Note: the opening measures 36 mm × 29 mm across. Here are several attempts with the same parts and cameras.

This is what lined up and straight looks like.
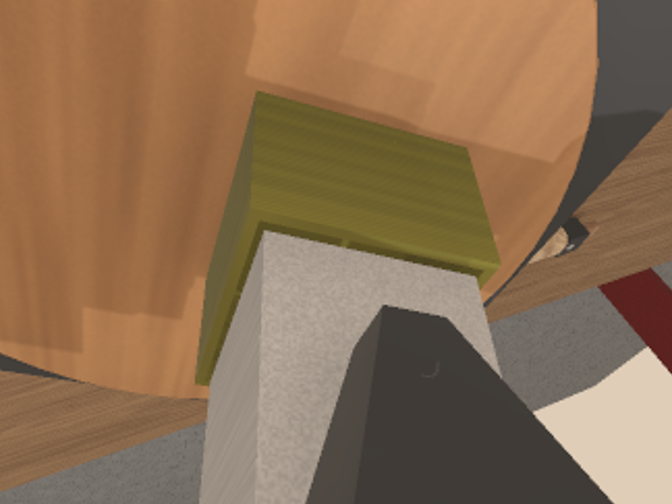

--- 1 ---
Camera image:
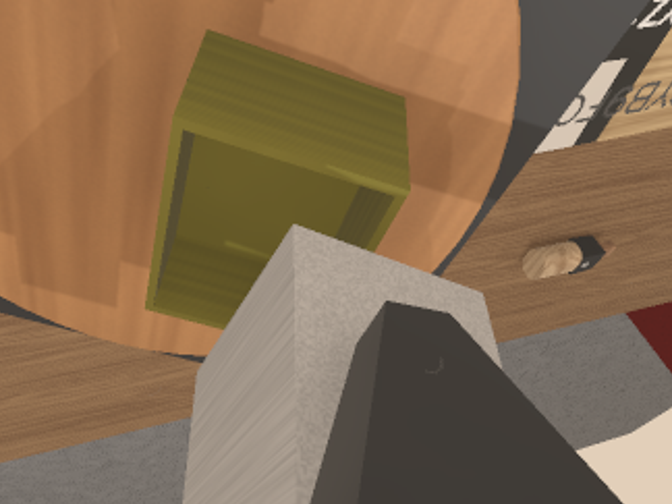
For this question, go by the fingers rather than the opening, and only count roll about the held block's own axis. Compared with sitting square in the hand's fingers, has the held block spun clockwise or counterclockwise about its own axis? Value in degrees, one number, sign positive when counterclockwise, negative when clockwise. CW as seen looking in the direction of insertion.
-9

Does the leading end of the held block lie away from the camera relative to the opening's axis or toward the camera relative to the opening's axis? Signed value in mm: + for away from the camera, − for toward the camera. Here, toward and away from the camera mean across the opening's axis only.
2

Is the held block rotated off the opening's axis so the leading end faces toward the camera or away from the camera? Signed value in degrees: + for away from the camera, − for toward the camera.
-2

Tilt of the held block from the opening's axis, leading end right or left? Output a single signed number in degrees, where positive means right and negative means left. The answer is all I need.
-6
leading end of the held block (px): (325, 335)
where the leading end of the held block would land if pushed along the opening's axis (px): (329, 275)

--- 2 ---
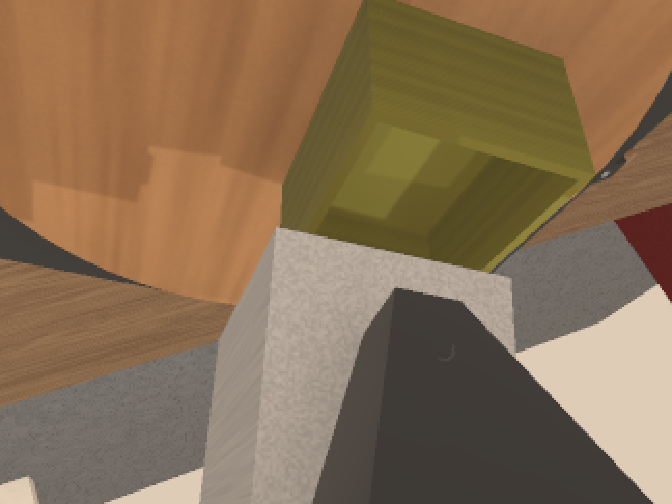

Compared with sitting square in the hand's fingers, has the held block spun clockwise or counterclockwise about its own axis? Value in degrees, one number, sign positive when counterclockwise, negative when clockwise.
0

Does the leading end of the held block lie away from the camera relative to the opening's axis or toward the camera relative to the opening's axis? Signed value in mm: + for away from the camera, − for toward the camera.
-6

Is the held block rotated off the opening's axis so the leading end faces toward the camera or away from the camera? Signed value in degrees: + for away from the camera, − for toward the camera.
-7

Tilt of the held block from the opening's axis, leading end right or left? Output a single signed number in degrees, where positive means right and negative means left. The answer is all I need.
3
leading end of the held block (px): (340, 312)
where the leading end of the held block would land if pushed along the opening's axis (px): (339, 218)

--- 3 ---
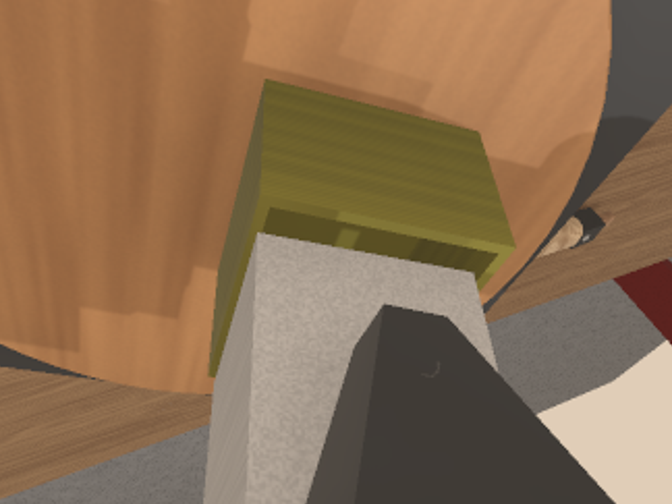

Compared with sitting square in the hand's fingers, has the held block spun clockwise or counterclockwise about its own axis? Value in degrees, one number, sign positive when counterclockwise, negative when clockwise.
2

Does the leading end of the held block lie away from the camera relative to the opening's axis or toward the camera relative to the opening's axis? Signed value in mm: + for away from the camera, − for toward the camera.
1

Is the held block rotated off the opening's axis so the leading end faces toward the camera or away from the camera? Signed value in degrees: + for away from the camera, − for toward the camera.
0

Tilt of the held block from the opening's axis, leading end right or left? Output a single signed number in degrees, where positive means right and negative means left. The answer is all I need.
0
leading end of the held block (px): (325, 335)
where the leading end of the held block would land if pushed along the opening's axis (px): (325, 327)

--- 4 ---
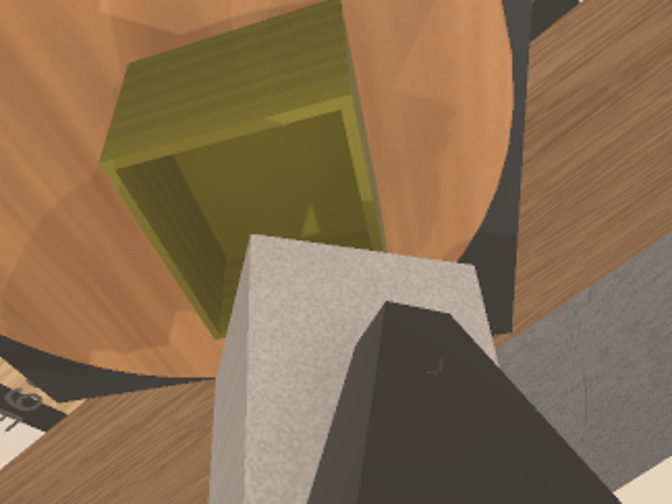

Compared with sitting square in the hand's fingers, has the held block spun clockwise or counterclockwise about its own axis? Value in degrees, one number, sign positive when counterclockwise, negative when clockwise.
4

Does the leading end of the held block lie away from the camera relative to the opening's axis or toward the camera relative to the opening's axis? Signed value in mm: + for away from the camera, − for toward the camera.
6

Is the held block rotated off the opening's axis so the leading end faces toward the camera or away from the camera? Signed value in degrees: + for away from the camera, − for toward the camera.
-3

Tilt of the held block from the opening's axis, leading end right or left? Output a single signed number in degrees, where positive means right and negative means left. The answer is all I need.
-1
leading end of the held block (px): (325, 330)
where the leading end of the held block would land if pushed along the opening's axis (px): (323, 273)

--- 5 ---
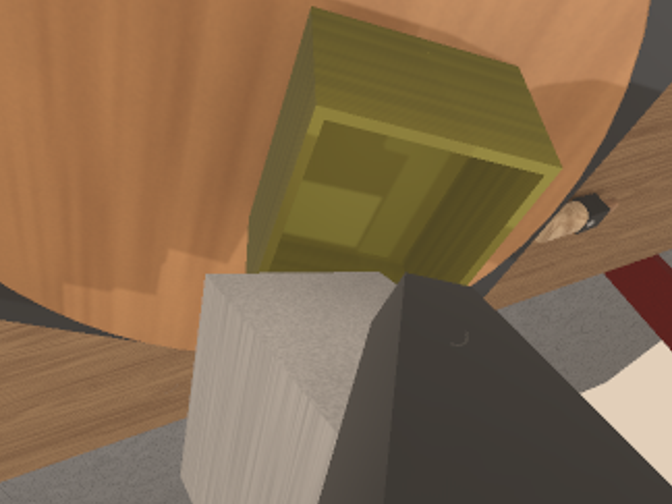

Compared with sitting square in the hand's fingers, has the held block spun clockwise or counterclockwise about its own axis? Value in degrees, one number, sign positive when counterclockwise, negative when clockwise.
-5

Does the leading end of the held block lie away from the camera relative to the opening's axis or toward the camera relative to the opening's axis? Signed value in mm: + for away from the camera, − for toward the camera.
13

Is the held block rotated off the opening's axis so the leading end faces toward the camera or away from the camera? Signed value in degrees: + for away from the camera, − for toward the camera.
18

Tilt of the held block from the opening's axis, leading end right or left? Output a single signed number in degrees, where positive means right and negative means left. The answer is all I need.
-28
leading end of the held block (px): (276, 376)
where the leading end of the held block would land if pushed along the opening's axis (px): (277, 313)

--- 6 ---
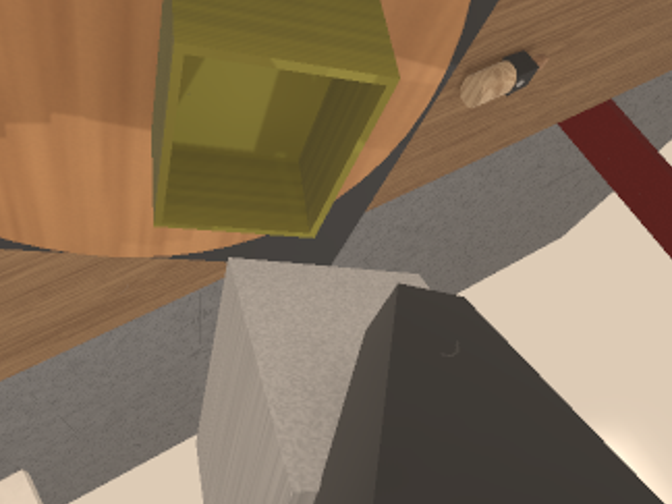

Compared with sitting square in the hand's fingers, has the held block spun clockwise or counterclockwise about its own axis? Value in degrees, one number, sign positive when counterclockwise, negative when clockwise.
1

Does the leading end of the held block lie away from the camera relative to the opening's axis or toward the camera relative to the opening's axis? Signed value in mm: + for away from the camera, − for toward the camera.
7

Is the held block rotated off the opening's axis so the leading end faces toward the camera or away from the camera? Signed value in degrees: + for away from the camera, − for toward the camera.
27

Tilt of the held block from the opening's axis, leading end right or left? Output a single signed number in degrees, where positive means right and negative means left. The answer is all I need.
-8
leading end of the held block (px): (299, 364)
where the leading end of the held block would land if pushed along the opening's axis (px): (276, 187)

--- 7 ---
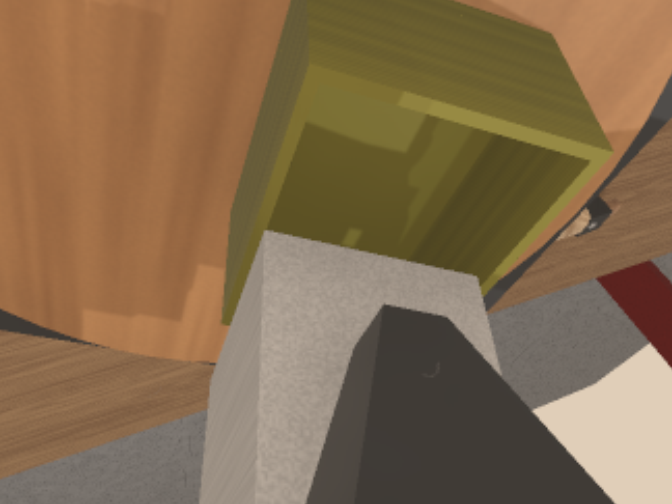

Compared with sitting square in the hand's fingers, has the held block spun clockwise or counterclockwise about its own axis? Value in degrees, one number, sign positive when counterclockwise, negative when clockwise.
0

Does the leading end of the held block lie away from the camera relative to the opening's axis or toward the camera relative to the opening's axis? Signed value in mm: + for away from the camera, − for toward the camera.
15

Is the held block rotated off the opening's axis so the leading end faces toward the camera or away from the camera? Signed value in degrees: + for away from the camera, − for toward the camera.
0

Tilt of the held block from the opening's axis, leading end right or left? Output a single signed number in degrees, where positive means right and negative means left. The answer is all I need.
0
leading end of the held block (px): (326, 334)
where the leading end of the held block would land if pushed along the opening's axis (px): (326, 333)
